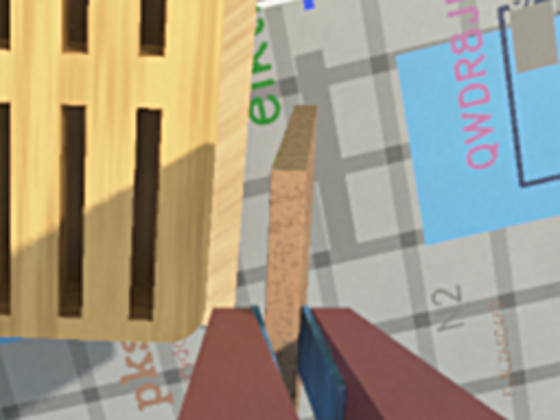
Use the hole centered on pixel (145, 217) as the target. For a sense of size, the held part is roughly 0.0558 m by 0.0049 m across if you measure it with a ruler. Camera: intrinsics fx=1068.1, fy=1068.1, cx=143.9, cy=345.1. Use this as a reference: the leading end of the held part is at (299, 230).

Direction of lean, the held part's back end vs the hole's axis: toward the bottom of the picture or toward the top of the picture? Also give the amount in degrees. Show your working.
Leading end at (299, 230)
50 mm back along its center line: (291, 287)
If it were straight, that would be at (337, 296)
The difference has a component of 8.0 px toward the top of the picture
At about 5.23 px/mm, that's 8.0 / 5.23 = 1.5 mm
Its back end leans asin(1.5 / 50) = 2° that way, so its leading end points toward the bottom of the picture
Answer: Up, 2°
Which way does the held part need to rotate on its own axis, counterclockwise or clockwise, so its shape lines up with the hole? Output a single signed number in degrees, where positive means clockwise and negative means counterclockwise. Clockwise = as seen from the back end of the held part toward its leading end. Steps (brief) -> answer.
Across its leading end, its midline runs from (289, 230) to (310, 230)
Matched to the hole, that would run from (289, 229) to (310, 231)
So it's rolled about 2° counterclockwise
Answer: +2
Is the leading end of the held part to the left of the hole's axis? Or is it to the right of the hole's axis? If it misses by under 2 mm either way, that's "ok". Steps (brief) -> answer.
Leading end at (299, 230), hole at (145, 217)
Gap along the axis ≈ 41.5 mm
Pushed straight in, it lands at (278, 192)
Its miss has a component of 132.8 px right
Scale that way ≈ 3.78 px/mm
Offset = 132.8 / 3.78 = 35.1 mm
Answer: Right
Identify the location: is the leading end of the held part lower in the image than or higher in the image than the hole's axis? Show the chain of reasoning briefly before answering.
Leading end at (299, 230), hole at (145, 217)
Gap along the axis ≈ 41.5 mm
Pushed straight in, it lands at (278, 192)
Its miss has a component of 26.0 px toward the top of the picture
Scale that way ≈ 3.72 px/mm
Offset = 26.0 / 3.72 = 7.0 mm
Answer: Higher
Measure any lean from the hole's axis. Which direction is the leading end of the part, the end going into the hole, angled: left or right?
right
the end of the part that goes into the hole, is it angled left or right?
right
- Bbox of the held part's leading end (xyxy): [283, 104, 317, 347]
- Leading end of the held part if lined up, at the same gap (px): (145, 260)
